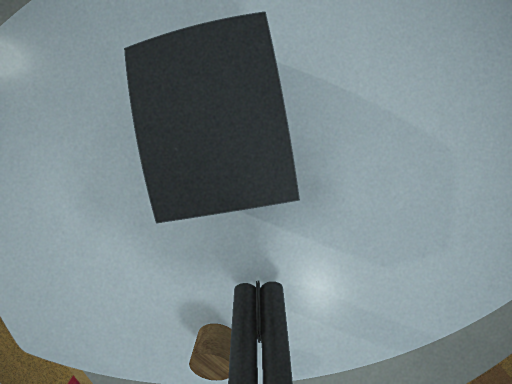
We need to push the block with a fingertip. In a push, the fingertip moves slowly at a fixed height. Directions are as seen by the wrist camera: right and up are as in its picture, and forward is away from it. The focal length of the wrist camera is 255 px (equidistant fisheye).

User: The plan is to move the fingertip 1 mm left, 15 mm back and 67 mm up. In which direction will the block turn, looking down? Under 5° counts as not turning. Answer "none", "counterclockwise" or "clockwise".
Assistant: counterclockwise

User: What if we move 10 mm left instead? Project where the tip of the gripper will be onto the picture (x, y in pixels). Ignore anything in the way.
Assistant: (240, 287)
